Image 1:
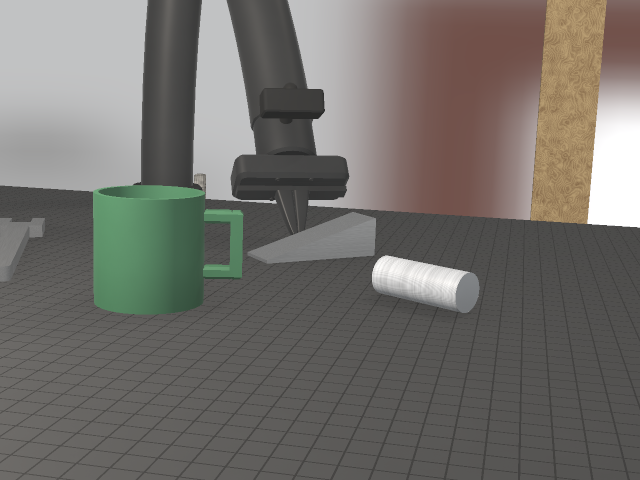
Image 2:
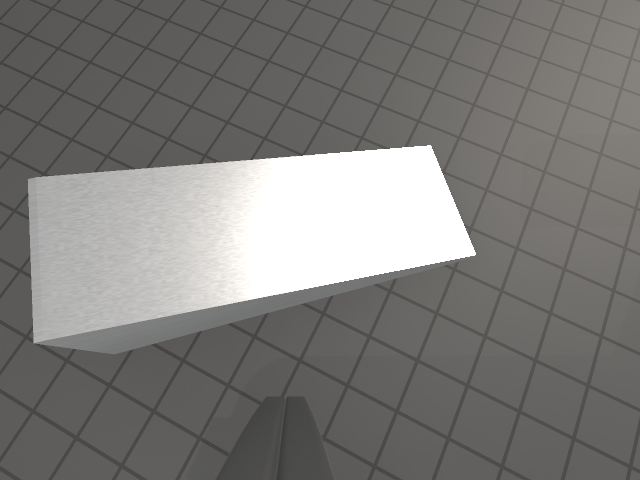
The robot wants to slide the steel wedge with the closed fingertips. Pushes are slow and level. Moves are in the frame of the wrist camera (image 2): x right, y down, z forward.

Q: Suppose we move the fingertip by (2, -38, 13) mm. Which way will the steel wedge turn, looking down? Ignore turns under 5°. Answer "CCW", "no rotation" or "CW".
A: CCW
